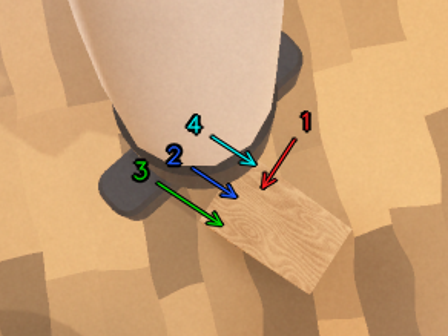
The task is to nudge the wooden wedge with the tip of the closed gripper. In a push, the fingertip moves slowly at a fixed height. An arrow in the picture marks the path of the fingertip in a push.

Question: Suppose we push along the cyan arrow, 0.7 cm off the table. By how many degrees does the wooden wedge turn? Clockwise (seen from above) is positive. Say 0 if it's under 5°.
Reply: 11
